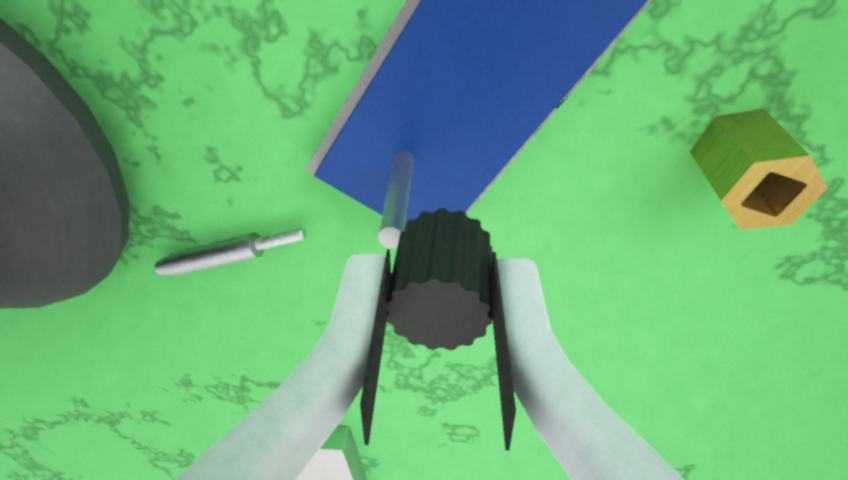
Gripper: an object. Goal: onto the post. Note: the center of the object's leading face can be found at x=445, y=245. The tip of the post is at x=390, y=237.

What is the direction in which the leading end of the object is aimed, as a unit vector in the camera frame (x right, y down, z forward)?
[0.10, -0.65, 0.75]

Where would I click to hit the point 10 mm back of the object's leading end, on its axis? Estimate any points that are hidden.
x=441, y=280

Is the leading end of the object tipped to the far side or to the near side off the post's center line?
Near side

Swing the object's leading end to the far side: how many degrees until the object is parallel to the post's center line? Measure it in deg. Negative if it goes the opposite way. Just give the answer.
6

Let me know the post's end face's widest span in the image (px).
25

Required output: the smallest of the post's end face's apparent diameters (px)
21

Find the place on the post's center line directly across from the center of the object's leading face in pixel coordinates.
x=390, y=241

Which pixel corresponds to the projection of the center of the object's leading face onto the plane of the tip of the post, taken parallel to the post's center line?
x=445, y=241

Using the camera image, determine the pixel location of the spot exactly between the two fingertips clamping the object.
x=440, y=269
